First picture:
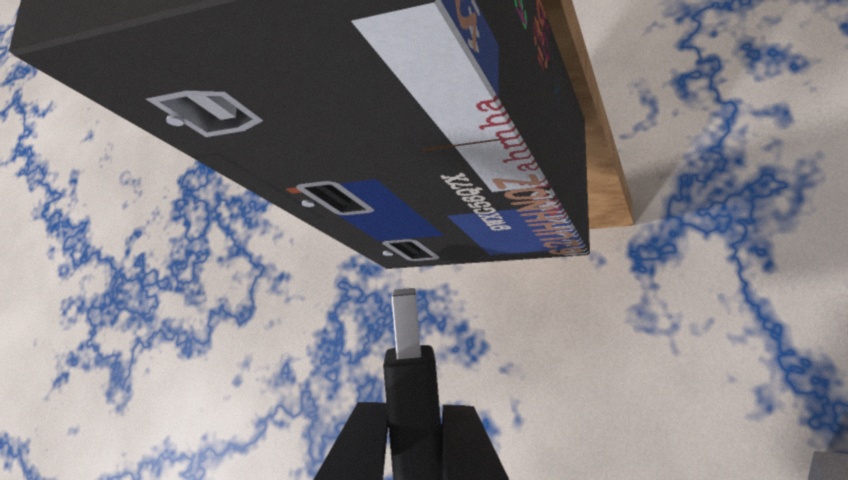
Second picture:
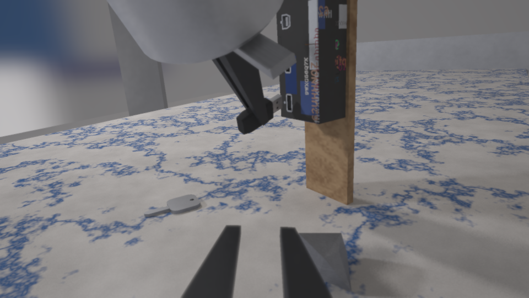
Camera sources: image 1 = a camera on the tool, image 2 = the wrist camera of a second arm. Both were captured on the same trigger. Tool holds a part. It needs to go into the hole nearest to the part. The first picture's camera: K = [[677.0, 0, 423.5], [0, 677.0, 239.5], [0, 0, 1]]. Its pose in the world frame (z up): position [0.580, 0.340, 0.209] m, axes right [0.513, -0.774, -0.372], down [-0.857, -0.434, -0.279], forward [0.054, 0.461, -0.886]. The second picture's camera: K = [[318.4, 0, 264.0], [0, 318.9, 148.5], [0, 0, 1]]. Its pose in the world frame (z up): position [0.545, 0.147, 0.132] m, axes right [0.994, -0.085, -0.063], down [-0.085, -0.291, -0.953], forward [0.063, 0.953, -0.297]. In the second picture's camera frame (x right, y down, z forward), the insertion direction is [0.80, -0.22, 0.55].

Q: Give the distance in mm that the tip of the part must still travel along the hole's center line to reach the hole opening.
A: 9.0 mm
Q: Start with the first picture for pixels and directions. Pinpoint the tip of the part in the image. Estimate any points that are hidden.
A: (403, 291)
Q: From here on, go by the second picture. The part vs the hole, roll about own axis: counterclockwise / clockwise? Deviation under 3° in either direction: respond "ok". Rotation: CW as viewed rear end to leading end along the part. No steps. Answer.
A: clockwise
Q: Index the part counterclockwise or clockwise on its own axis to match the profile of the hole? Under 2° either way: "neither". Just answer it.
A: counterclockwise
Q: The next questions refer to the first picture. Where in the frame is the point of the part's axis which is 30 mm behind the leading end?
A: (417, 446)
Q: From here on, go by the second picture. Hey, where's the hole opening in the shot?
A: (289, 102)
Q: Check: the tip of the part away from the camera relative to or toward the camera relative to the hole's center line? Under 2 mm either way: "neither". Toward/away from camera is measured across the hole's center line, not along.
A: neither
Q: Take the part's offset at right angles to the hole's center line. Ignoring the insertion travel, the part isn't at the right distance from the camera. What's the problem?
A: It's too close to the camera.
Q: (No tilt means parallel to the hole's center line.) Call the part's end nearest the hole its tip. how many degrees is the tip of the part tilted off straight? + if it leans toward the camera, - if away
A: +4°
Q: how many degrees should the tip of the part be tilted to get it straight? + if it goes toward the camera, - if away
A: -4°
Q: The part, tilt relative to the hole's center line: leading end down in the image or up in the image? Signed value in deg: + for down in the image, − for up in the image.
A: -19
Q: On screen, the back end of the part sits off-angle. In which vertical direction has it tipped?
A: Down
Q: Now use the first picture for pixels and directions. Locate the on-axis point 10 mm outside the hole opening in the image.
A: (409, 299)
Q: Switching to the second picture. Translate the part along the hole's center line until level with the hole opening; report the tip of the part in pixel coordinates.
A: (289, 99)
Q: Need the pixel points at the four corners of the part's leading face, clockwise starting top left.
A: (278, 93), (282, 95), (282, 107), (278, 105)
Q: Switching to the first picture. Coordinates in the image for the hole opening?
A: (411, 250)
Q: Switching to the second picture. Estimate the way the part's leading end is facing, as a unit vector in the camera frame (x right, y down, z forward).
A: [0.74, -0.52, 0.42]
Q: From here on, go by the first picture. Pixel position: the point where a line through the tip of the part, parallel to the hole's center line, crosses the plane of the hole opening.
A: (405, 246)
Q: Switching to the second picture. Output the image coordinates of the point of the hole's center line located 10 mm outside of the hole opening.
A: (279, 104)
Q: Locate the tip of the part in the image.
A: (280, 100)
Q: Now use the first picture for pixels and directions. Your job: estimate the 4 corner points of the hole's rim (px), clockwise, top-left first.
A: (387, 242), (411, 240), (434, 257), (412, 259)
